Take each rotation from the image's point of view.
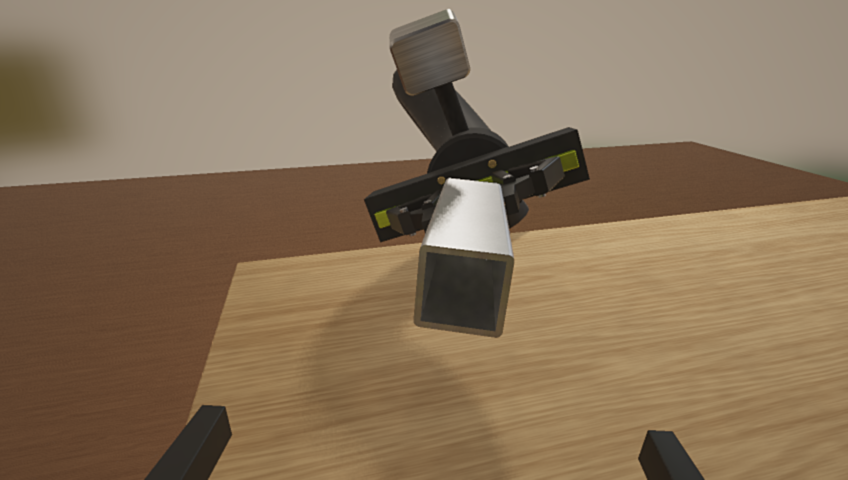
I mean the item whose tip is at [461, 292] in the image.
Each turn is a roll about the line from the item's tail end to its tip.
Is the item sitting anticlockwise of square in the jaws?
no
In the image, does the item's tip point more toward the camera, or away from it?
toward
